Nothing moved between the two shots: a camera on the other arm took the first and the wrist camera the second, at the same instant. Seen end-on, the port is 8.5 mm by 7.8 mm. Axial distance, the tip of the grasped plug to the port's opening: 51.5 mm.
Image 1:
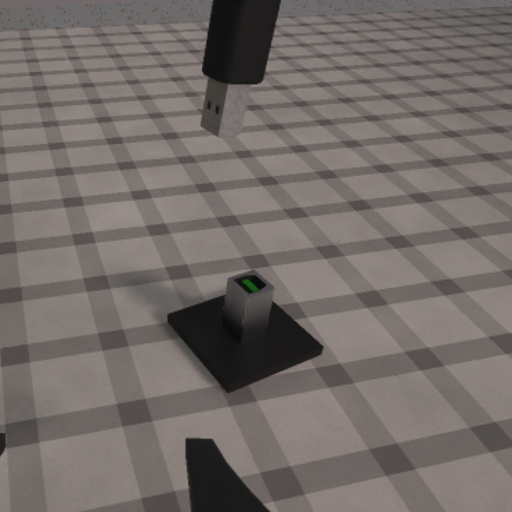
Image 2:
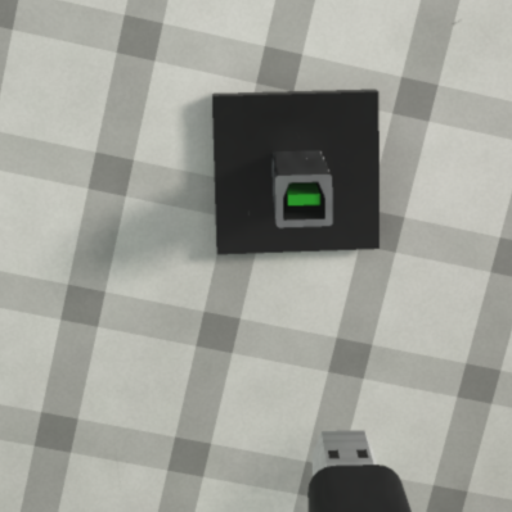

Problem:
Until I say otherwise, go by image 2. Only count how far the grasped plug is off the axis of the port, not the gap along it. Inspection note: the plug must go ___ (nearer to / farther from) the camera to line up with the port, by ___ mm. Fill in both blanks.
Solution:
Nearer to, 17.3 mm
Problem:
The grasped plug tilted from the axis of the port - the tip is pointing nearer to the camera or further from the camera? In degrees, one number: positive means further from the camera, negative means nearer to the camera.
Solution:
8
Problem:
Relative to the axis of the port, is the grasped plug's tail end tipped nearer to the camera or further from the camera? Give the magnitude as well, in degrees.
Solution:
Nearer, 8°
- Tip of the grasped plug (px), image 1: (221, 131)
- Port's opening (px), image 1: (250, 283)
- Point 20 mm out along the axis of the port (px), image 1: (260, 227)
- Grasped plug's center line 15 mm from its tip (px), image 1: (234, 63)
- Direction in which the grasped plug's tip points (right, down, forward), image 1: [-0.12, 0.79, 0.60]
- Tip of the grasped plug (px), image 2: (343, 458)
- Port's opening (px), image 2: (304, 201)
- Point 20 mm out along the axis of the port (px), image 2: (313, 238)
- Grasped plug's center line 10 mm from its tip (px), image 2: (353, 506)
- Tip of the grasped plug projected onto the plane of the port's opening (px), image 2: (308, 283)
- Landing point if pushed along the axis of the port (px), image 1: (204, 300)
